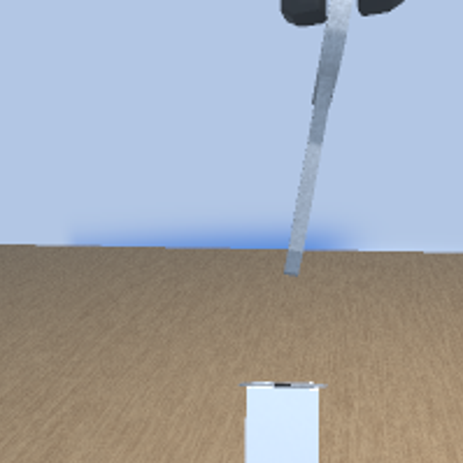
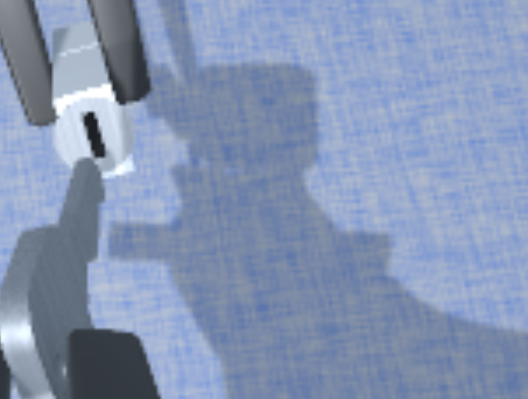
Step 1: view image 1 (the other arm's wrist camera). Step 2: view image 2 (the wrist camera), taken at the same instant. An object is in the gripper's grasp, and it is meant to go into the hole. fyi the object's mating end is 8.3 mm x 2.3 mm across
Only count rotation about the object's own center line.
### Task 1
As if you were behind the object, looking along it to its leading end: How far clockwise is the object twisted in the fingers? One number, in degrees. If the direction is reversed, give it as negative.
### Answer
-19.6
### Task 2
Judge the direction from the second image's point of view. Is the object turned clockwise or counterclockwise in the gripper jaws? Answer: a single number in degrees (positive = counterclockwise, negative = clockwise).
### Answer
19.6
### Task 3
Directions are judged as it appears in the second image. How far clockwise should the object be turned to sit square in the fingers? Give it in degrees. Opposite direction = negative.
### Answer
19.6
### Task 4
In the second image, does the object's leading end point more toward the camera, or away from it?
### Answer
Away
